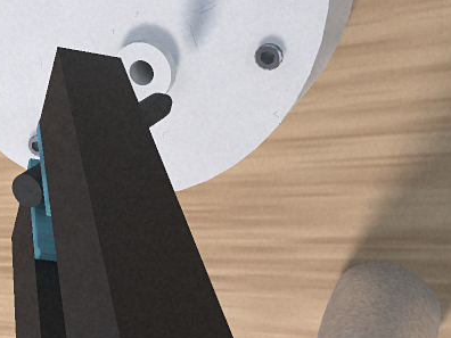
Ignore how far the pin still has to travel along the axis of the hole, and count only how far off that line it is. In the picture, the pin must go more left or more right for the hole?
More left
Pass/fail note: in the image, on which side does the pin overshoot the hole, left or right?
Right
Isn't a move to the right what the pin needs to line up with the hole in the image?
No
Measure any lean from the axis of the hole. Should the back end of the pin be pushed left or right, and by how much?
Right, 2°
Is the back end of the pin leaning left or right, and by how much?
Left, 2°
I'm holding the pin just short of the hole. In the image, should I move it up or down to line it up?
up
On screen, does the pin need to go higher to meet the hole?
Yes
